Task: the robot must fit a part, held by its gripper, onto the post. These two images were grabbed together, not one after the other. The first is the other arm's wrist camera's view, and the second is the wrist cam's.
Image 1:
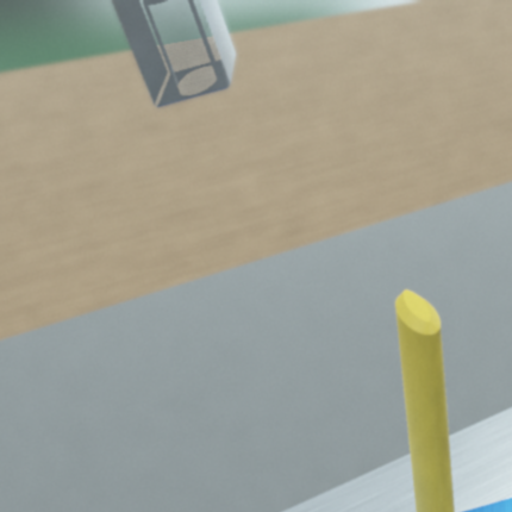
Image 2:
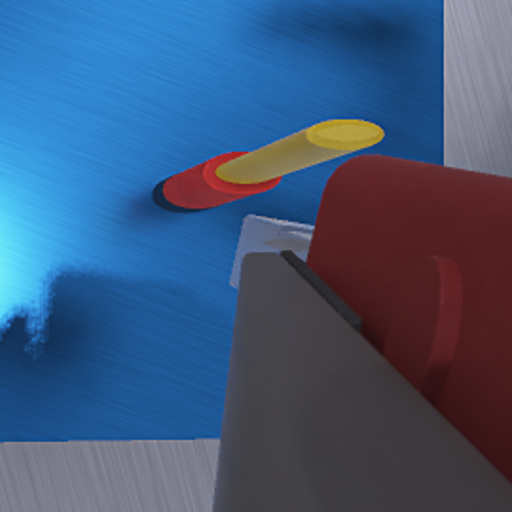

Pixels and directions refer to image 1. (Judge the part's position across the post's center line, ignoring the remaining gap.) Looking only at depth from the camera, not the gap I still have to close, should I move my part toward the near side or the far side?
Toward the near side.
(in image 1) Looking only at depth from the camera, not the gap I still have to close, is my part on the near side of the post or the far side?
It's on the far side.
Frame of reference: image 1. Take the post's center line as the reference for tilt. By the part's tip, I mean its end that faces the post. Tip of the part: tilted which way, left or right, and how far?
10° to the right
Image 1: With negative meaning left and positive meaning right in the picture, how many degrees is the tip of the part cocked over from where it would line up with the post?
10°
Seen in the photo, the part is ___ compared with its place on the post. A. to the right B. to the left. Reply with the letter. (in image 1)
B
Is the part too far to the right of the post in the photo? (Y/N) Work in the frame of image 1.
N
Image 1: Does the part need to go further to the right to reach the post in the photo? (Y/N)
Y
